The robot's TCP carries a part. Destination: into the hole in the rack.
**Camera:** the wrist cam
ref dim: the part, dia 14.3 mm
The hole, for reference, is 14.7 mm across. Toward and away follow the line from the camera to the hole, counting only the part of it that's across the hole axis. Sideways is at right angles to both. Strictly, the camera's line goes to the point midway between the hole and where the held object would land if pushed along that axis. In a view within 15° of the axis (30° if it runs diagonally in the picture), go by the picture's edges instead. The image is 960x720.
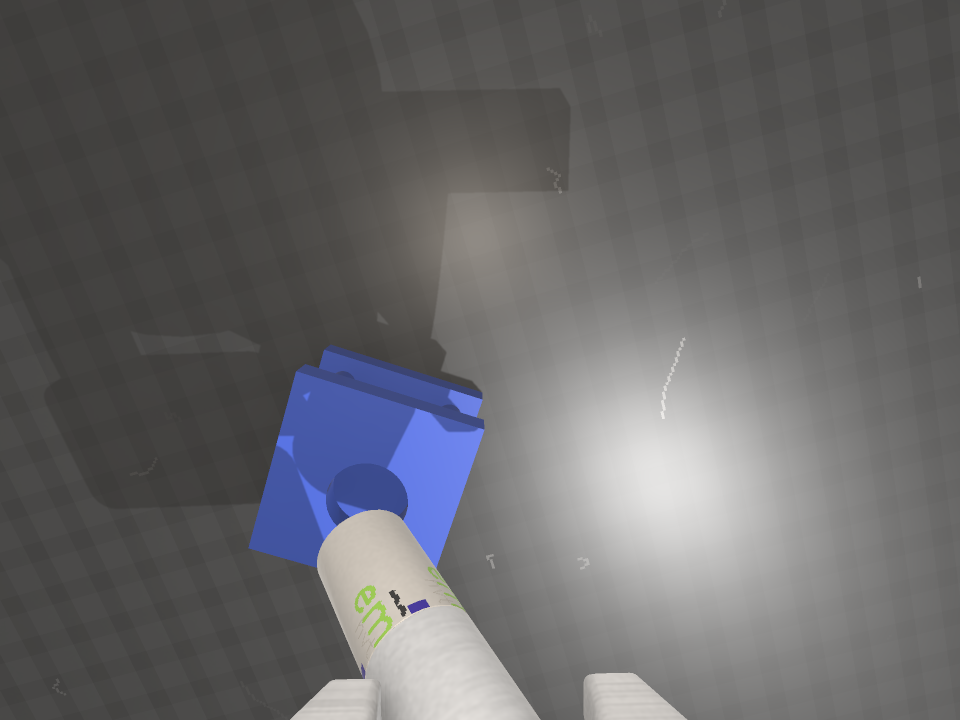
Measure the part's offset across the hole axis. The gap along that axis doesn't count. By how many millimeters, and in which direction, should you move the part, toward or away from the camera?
1 mm away from the camera
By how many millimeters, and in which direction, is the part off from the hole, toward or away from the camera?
1 mm toward the camera
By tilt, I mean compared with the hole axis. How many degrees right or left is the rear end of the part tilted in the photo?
31° right.
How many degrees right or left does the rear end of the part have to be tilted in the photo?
31° left.
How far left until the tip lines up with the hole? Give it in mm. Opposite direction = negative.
2
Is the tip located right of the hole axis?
Yes
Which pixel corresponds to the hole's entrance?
[367, 501]
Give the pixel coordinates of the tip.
[363, 549]
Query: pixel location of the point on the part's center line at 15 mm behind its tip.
[402, 619]
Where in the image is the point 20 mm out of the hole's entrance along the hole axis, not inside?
[342, 564]
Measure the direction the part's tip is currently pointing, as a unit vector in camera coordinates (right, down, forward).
[-0.49, -0.34, 0.80]
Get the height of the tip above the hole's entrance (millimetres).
17 mm
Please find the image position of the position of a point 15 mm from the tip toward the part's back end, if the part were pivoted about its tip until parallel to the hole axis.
[341, 613]
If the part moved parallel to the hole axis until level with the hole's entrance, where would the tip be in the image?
[380, 499]
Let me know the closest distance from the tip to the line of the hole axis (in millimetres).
3 mm
